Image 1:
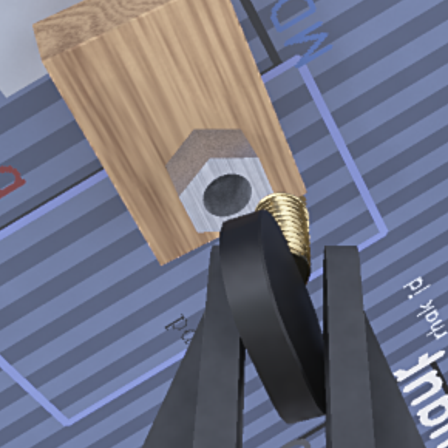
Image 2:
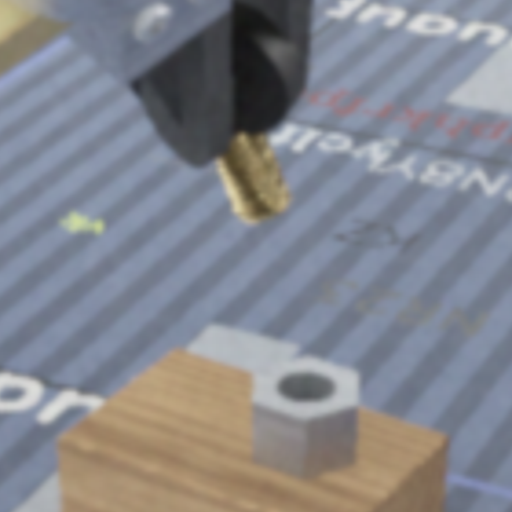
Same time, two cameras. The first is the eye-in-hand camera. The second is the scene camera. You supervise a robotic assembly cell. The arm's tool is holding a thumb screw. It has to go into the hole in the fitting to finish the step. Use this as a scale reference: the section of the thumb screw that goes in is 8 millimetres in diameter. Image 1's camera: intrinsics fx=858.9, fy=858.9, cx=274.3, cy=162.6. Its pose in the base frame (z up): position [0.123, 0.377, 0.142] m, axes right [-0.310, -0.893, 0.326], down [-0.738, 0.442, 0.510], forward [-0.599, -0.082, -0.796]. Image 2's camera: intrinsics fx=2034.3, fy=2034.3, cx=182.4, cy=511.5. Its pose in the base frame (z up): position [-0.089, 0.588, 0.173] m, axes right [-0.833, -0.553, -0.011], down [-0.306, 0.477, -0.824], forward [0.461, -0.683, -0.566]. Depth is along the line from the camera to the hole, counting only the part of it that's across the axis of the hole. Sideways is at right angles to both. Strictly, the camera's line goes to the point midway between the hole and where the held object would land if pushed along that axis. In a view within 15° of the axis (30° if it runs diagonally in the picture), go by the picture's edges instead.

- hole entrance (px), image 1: [227, 195]
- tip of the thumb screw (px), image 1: [281, 215]
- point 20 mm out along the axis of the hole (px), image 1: [264, 266]
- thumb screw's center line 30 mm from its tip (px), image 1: [279, 355]
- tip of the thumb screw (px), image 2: [264, 206]
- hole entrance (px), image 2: [306, 387]
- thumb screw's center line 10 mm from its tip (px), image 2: [241, 147]
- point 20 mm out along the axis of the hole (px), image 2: [309, 259]
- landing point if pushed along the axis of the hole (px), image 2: [262, 351]
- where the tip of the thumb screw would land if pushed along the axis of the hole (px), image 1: [233, 135]

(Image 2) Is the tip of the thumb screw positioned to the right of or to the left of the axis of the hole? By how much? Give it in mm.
left, 6.3 mm

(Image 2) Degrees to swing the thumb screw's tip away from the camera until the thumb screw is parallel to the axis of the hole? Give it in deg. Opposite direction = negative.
-9

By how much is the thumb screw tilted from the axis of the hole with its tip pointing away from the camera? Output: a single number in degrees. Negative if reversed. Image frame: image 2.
9

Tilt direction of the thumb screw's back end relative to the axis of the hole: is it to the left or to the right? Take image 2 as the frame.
left

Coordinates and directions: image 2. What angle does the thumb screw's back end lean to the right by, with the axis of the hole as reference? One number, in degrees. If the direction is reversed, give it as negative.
-18

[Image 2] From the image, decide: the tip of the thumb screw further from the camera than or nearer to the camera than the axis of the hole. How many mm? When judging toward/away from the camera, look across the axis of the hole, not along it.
further, 9.7 mm

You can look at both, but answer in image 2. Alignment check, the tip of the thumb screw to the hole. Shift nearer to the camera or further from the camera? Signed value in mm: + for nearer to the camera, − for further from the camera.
9.7
